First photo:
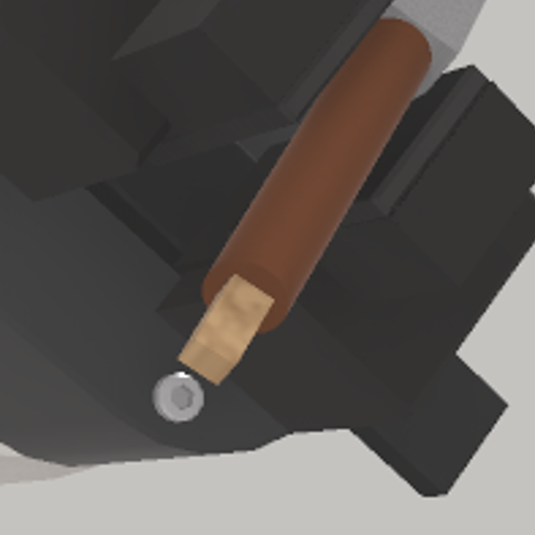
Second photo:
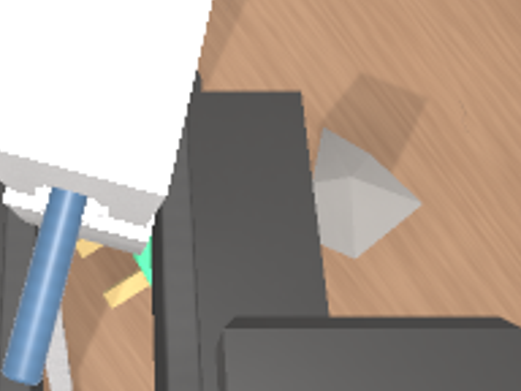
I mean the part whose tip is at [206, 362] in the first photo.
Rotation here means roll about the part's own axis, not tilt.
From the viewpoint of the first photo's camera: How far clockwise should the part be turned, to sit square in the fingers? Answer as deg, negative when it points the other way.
+15
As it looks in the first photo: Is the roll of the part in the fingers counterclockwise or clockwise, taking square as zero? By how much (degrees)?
counterclockwise, 15 degrees
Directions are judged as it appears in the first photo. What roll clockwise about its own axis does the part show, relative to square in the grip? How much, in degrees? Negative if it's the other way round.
-15
